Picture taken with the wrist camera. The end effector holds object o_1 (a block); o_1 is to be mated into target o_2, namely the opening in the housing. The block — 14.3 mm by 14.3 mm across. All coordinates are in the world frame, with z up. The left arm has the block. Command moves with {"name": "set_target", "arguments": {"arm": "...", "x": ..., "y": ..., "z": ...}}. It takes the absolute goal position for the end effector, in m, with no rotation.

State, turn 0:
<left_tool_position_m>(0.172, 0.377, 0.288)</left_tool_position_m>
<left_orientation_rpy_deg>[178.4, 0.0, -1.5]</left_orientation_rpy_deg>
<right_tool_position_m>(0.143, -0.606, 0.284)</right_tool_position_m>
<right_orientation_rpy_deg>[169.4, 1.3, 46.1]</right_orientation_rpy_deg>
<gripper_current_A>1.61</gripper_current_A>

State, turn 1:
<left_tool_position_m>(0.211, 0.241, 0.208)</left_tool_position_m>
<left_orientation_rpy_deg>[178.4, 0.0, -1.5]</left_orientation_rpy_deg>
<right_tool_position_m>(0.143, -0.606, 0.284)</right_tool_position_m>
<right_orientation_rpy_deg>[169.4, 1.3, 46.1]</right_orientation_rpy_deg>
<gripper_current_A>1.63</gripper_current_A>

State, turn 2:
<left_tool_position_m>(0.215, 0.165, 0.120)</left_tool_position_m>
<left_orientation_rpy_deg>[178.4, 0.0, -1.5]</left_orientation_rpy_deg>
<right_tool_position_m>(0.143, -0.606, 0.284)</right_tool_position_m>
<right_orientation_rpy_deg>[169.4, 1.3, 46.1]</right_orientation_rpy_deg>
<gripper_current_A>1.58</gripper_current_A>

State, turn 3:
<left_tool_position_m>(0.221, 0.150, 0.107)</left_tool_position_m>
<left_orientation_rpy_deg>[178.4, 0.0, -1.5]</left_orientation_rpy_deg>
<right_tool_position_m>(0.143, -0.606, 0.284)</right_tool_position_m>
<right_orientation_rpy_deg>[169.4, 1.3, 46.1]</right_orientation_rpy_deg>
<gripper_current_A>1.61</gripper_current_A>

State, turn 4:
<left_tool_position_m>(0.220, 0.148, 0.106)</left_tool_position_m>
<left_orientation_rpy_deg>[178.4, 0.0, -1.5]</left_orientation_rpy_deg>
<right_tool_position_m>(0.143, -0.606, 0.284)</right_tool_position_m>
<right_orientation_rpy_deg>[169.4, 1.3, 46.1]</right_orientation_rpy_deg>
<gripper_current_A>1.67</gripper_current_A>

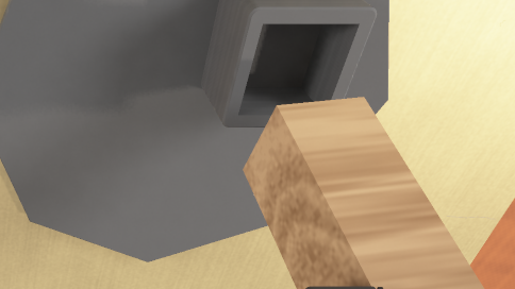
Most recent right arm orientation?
[169.4, 1.3, 46.1]
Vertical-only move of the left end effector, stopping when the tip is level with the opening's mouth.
{"name": "set_target", "arguments": {"arm": "left", "x": 0.220, "y": 0.148, "z": 0.098}}
